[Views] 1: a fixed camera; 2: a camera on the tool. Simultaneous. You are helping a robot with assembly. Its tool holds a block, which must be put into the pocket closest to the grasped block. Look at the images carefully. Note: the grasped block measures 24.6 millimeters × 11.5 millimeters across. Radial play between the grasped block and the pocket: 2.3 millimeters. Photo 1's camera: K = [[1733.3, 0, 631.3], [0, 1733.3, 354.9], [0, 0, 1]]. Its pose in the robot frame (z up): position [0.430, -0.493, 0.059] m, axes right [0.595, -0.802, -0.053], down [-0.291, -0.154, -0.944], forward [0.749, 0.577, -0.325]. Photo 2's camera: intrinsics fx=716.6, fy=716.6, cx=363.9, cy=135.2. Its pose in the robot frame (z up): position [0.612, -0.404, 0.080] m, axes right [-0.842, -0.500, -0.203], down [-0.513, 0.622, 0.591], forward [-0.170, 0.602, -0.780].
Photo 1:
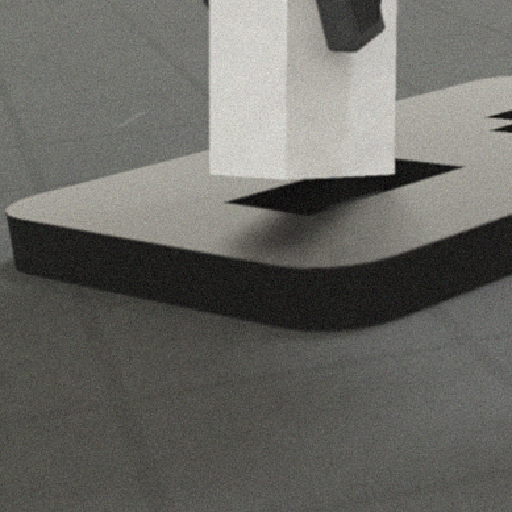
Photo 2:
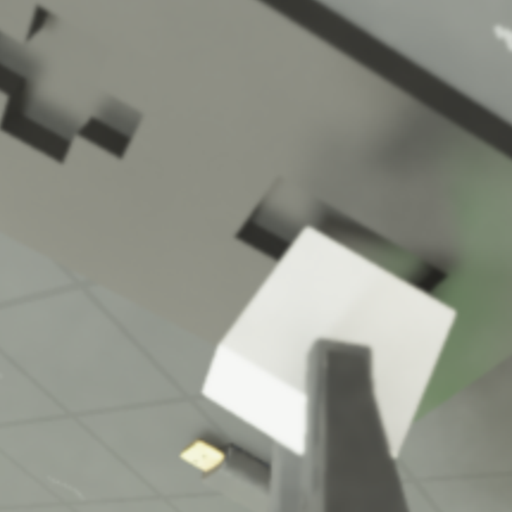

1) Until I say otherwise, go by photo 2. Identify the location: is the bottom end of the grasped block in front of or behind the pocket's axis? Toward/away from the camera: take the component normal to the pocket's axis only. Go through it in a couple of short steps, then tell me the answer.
Photo 2: leading end at (367, 292), pocket at (339, 255)
Photo 1: leading end at (305, 174), pocket at (347, 184)
Let g be the gap along the axis, d the offset away from photo 2's camera, and s the offset to the right in photo 2
s ≈ 5.6 mm
In photo 2 it looks 3.8 mm out along the axis: 0.75 g + 0.66 d - 0.02 s = 3.8
In photo 1 it looks -5.3 mm across the axis (right is positive): -0.89 d - 0.46 s = -5.3
Solving: g = 2.5 mm, d = 3.1 mm
=> behind
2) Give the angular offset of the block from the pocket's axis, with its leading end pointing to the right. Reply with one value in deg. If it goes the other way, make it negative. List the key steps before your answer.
Leading end at (367, 292)
20 mm back along its center line: (308, 396)
If it were straight, that would be at (336, 411)
The difference has a component of 30.6 px to the left
At about 7.79 px/mm, that's 30.6 / 7.79 = 3.9 mm
Its back end leans asin(3.9 / 20) = 11° that way, so its leading end points to the right
=> 11
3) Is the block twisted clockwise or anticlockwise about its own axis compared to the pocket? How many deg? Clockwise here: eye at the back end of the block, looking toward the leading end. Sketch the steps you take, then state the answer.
Across its leading end, its midline runs from (297, 251) to (439, 334)
Matched to the pocket, that would run from (303, 241) to (431, 342)
So it's rolled about 12° anticlockwise
=> anticlockwise, 12°
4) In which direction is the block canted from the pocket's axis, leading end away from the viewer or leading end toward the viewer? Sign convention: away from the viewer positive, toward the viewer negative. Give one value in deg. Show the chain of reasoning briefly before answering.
If it were straight, the block would be seen about 50° from end-on
It's seen about 49° from end-on
Its back end leans 50 - 49 = 1° toward the viewer, so its leading end points away from the viewer
=> 1
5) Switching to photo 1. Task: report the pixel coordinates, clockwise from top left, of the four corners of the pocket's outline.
(222, 202), (381, 156), (466, 166), (309, 216)
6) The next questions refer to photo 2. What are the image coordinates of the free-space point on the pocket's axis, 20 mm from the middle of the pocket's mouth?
(303, 367)
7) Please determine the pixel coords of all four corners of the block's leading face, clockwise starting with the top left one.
(307, 227), (455, 312), (425, 355), (287, 274)
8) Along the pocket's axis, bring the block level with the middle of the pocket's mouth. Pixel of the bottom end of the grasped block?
(371, 279)
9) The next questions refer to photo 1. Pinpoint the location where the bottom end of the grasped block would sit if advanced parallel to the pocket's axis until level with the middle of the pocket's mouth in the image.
(307, 193)
